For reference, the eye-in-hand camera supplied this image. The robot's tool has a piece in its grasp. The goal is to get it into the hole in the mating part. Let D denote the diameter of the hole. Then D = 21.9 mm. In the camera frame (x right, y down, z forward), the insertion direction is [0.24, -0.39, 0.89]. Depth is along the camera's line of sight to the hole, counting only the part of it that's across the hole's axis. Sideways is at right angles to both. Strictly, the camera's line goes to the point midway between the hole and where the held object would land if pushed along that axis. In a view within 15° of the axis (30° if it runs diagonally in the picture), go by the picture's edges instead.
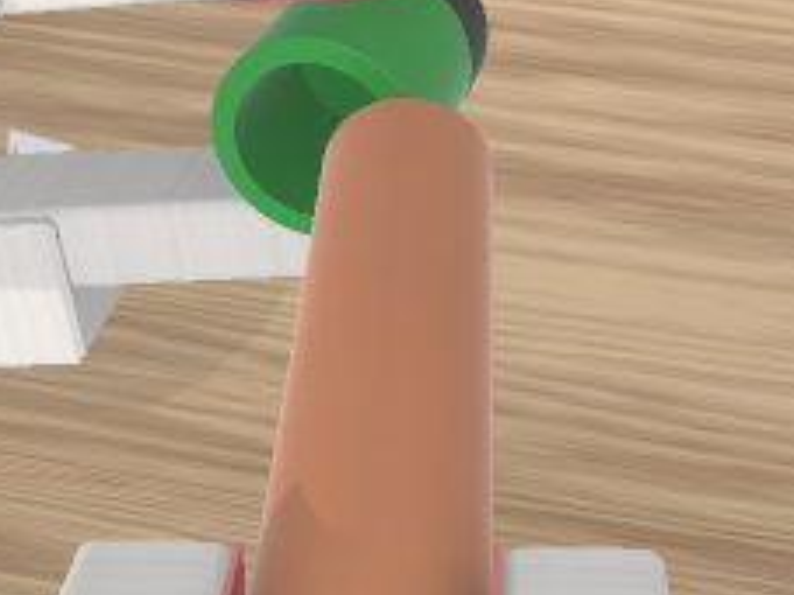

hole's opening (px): (315, 141)
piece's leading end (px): (407, 170)
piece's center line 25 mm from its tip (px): (397, 295)
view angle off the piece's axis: 33 degrees
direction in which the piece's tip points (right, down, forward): [0.04, -0.49, 0.87]
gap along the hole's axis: 3 mm
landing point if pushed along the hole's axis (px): (413, 160)
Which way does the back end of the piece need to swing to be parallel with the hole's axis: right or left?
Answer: left
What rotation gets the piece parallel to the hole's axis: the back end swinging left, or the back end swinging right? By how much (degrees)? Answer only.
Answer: 13 degrees left
